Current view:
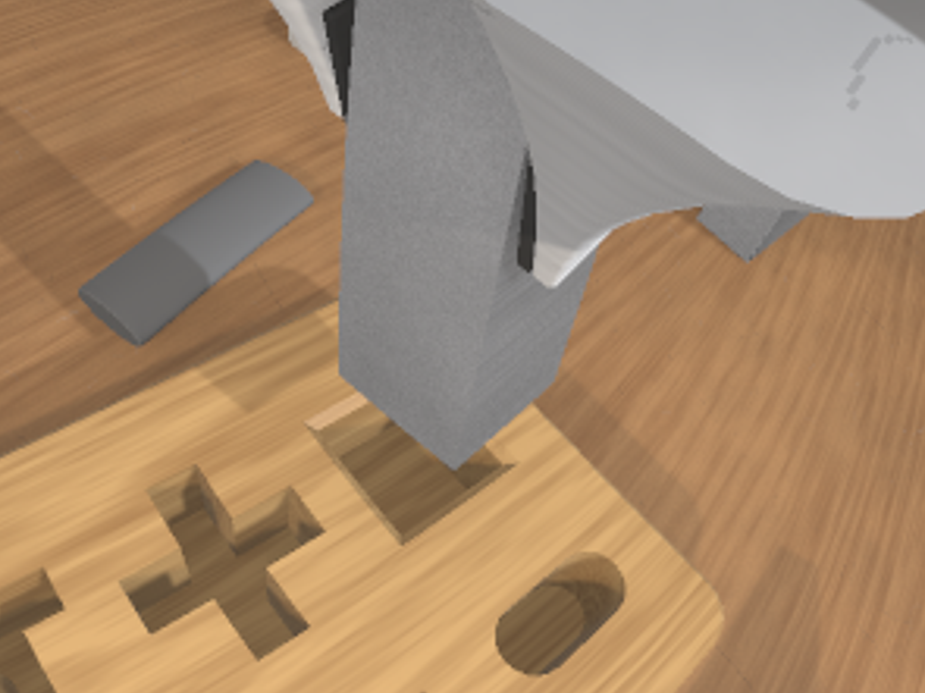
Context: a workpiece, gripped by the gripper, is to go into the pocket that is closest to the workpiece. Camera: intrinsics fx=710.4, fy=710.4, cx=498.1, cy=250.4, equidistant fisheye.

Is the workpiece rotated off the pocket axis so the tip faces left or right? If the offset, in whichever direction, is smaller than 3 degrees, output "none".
right

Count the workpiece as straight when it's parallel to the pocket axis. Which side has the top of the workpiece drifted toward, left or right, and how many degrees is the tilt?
Left, 7°

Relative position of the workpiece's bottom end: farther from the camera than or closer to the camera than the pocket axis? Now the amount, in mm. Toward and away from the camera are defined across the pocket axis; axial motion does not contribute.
1 mm closer

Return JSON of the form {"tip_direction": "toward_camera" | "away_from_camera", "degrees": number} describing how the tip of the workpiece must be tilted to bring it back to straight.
{"tip_direction": "away_from_camera", "degrees": 4}

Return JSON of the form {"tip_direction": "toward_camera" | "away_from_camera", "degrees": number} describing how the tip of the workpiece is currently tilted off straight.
{"tip_direction": "toward_camera", "degrees": 4}

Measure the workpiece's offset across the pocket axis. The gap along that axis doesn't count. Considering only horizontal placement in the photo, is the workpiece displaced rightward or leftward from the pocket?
It's displaced rightward.

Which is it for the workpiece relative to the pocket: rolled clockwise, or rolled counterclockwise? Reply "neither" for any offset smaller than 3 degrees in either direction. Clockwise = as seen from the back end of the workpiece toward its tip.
counterclockwise

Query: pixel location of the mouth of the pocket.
[412, 444]

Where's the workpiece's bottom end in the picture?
[447, 380]

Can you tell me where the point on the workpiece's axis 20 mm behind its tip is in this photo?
[464, 288]

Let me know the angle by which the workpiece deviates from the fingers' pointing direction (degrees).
22

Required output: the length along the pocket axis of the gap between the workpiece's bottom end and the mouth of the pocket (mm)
24

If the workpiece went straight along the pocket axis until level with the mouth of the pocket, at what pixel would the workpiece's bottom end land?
[419, 451]

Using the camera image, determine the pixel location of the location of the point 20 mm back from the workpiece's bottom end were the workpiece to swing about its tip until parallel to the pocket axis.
[479, 301]

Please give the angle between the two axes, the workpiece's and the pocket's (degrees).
8
